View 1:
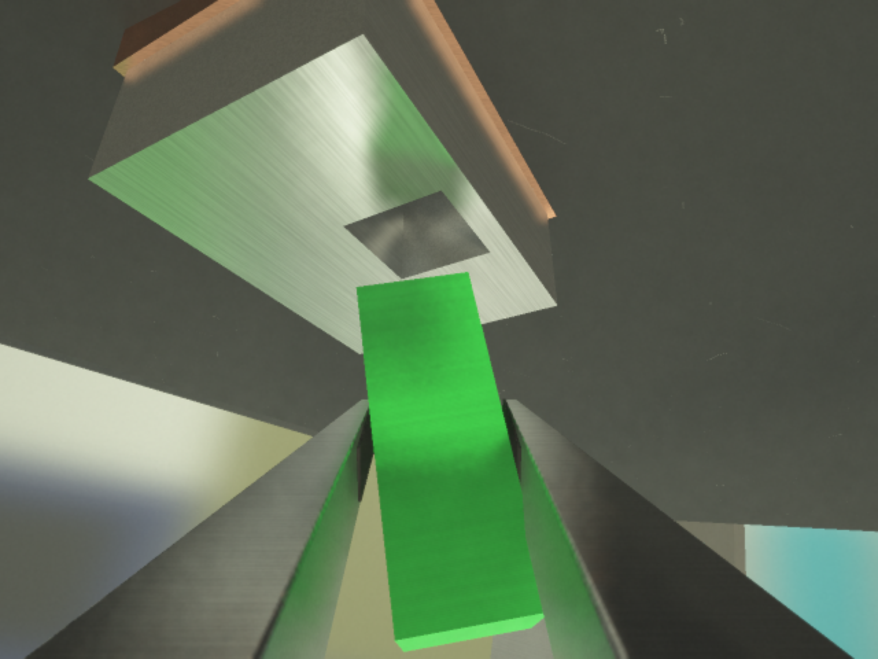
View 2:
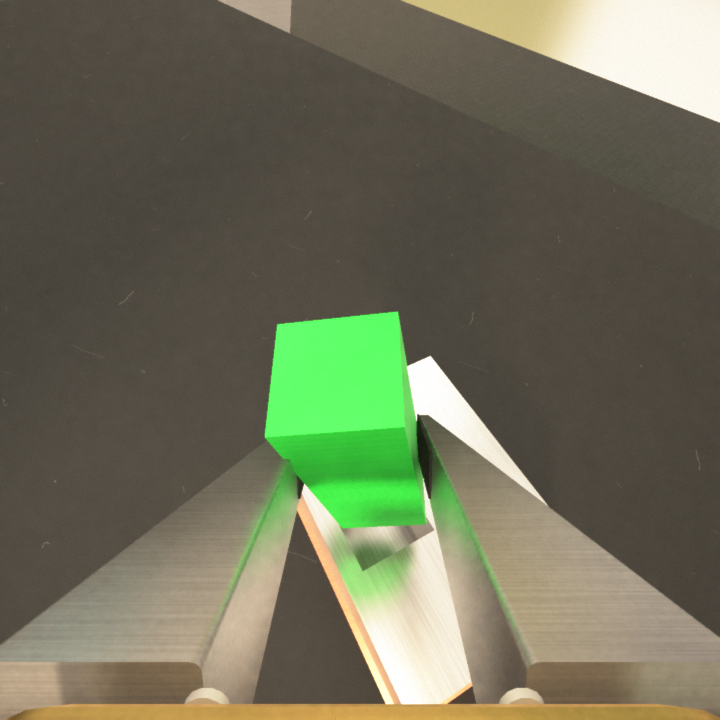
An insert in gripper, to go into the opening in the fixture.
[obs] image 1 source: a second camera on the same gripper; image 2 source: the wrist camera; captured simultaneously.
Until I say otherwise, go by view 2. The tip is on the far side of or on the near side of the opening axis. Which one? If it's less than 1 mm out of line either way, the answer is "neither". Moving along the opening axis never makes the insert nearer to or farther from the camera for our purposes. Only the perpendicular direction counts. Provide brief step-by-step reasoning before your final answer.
View 2: tip at [382, 484], opening at [379, 513]
View 1: tip at [415, 311], opening at [419, 239]
Let g be the gap along the axis, d the offset away from view 2's camera, and s the offset to the right in view 2
s ≈ 0.7 mm
In view 2 it looks 11.3 mm out along the axis: 0.33 g + 0.94 d = 11.3
In view 1 it looks 22.1 mm out along the axis: 0.81 g + 0.59 d - 0.03 s = 22.1
Solving: g = 24.9 mm, d = 3.3 mm
Answer: Far side
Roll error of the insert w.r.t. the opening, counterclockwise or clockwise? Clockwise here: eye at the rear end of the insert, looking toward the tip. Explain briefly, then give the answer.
Across its tip, its midline runs from [343, 487] to [423, 482]
Matched to the opening, that would run from [347, 505] to [417, 463]
So it's rolled about 28° clockwise
Answer: Clockwise
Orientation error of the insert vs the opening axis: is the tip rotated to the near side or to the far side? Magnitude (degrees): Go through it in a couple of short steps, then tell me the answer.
Tip at [382, 484]
50 mm back along its center line: [362, 436]
If it were straight, that would be at [387, 422]
The difference has a component of 13.7 px to the near side
At about 2.75 px/mm, that's 13.7 / 2.75 = 5.0 mm
Its rear end leans asin(5.0 / 50) = 6° that way, so its tip points to the far side
Answer: 6 degrees to the far side
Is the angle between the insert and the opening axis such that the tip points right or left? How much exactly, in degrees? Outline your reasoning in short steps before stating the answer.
Tip at [382, 484]
50 mm back along its center line: [362, 436]
If it were straight, that would be at [387, 422]
The difference has a component of 23.8 px left
At about 3.11 px/mm, that's 23.8 / 3.11 = 7.7 mm
Its rear end leans asin(7.7 / 50) = 9° that way, so its tip points right
Answer: 9 degrees right
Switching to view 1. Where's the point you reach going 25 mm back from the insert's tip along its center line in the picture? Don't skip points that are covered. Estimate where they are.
[427, 381]
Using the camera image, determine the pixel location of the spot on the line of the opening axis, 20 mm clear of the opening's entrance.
[418, 291]
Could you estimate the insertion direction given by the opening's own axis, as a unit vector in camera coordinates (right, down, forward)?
[0.00, -0.89, 0.46]
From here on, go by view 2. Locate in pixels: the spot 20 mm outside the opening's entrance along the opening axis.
[380, 496]
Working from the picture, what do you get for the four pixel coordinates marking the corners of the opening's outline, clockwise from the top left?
[325, 498], [393, 463], [434, 530], [362, 571]
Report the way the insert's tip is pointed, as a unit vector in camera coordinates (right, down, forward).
[0.16, 0.53, 0.83]
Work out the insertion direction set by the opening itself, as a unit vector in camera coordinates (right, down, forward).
[0.00, 0.61, 0.79]
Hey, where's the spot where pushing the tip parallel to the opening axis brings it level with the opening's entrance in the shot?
[381, 507]
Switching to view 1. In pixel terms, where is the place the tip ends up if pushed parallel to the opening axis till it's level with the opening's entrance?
[416, 245]
